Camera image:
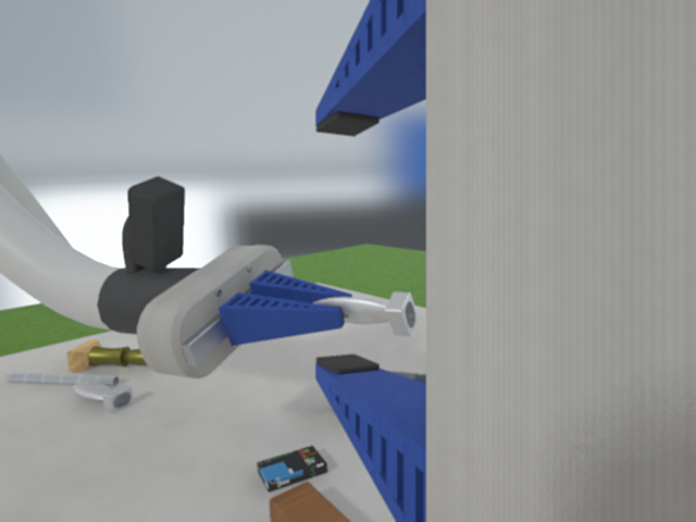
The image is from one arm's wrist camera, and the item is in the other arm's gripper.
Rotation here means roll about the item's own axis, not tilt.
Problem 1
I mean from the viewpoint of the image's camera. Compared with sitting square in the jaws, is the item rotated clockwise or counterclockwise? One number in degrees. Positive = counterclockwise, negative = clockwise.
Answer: 15
